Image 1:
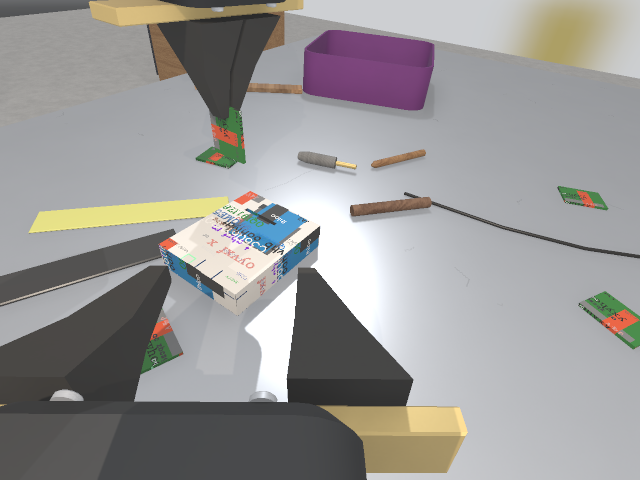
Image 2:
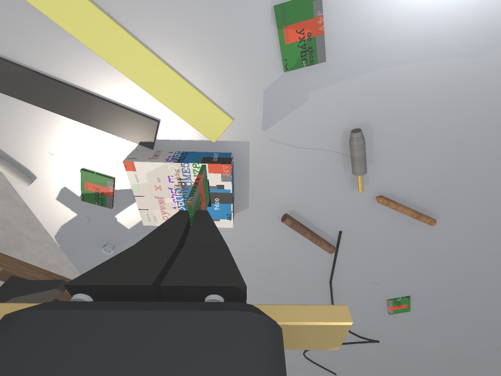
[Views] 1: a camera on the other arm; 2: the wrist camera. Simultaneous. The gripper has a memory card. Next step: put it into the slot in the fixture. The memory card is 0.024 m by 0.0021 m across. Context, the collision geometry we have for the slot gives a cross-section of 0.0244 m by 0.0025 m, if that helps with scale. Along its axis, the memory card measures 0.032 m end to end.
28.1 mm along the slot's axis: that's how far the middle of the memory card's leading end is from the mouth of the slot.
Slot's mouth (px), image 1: (260, 216)
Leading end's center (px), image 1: (230, 157)
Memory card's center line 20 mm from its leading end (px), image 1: (226, 125)
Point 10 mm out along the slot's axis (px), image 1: (259, 203)
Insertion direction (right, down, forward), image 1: [-0.07, 0.77, 0.64]
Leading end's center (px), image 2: (206, 183)
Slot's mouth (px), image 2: (208, 193)
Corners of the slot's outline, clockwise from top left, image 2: (205, 179), (208, 179), (211, 206), (208, 206)
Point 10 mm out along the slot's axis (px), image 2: (206, 202)
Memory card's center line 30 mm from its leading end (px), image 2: (193, 219)
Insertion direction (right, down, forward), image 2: [0.02, -0.59, 0.81]
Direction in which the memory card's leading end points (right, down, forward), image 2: [0.05, -0.59, 0.81]
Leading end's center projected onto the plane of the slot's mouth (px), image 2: (213, 158)
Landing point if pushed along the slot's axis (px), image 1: (233, 196)
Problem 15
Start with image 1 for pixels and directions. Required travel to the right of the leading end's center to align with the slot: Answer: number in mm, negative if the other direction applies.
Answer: +15.6
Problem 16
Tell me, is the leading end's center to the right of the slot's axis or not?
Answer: No
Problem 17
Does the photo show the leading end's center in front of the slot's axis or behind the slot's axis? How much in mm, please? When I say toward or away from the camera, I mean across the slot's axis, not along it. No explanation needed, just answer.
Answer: Behind, 24.3 mm
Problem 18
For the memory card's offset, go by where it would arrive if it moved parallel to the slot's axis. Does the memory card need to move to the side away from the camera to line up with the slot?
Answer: No
